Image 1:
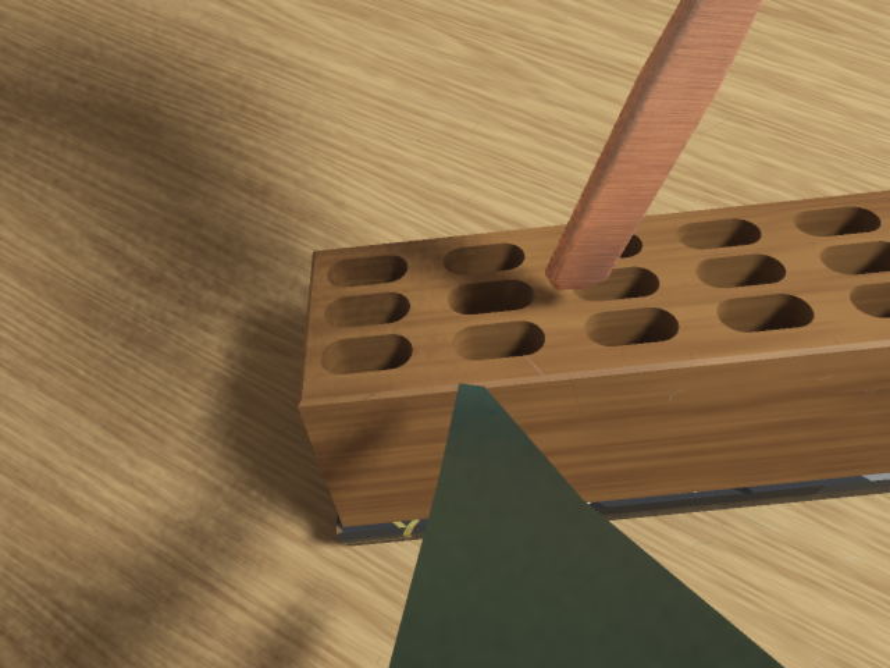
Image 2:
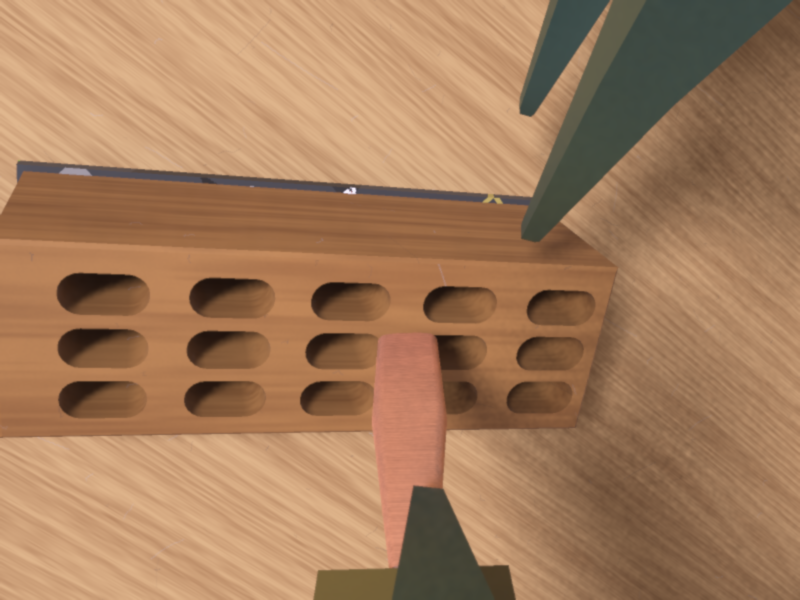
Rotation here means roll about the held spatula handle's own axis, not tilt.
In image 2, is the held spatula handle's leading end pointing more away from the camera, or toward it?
away
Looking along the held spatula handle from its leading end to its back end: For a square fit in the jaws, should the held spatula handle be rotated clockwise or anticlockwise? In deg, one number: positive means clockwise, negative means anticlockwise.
-9.3
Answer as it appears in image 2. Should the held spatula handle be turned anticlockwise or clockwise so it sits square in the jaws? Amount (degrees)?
9.3 deg clockwise
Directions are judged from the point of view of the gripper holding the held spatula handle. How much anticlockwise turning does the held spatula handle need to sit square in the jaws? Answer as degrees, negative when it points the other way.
-9.3
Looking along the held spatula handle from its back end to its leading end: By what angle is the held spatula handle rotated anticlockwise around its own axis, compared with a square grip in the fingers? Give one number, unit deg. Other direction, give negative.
9.3
